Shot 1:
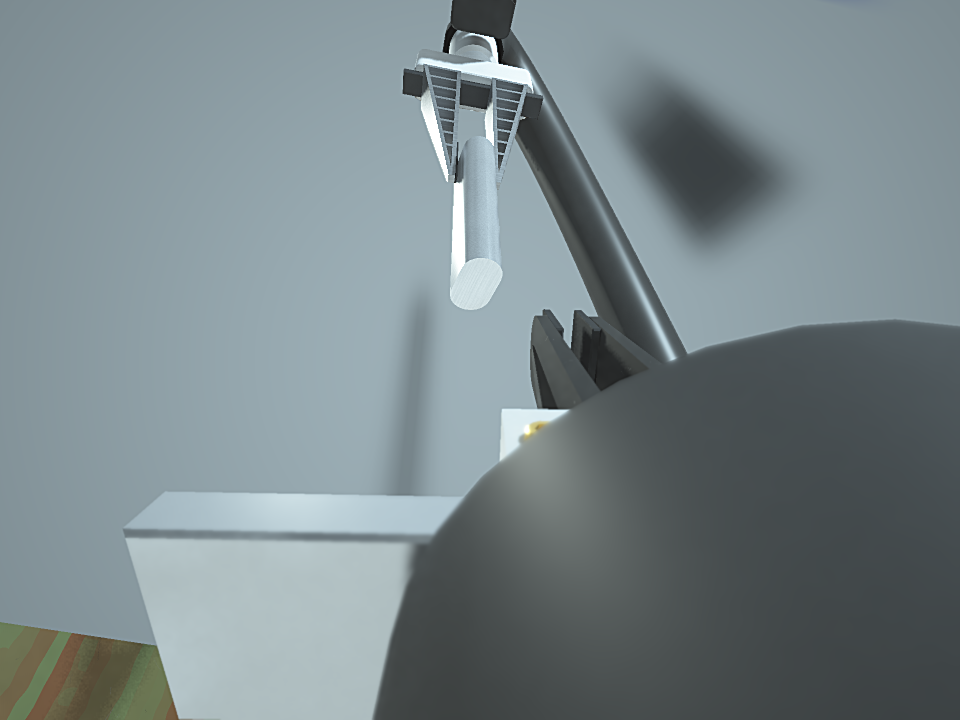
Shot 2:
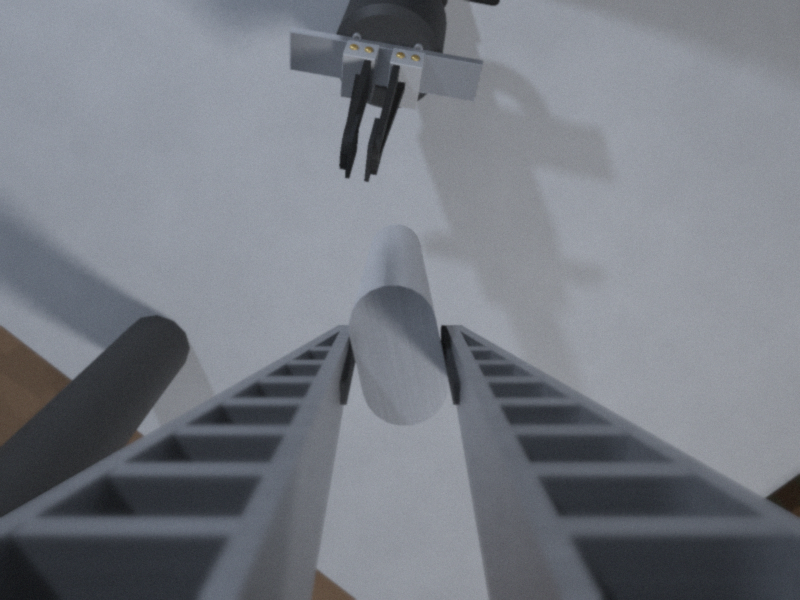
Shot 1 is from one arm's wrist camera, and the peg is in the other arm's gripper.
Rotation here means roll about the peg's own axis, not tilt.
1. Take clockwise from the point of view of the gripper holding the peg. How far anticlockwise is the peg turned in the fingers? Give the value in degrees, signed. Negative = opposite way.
11
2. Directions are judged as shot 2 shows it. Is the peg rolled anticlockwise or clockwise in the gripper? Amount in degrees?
anticlockwise, 11°
